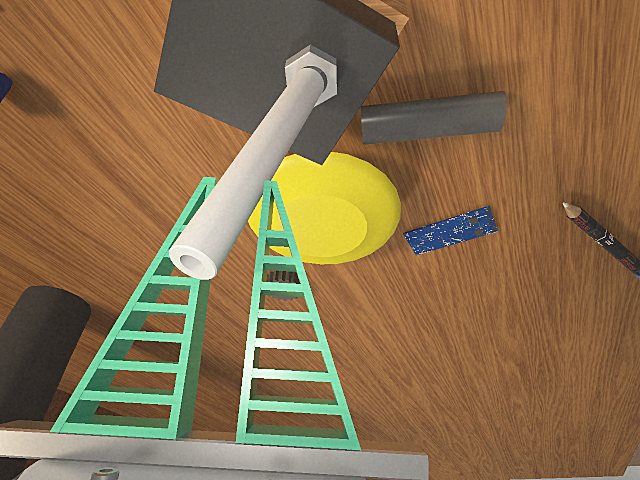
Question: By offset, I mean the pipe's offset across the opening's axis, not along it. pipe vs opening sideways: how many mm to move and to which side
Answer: 0.8 mm, right

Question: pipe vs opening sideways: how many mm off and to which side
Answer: 0.8 mm, left

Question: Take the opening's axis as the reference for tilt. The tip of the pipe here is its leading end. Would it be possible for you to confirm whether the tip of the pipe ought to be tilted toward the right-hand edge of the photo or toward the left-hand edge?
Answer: It ought to be tilted toward the left-hand edge.

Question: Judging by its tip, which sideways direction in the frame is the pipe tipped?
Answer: Right

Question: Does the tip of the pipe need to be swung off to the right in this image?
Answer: No.
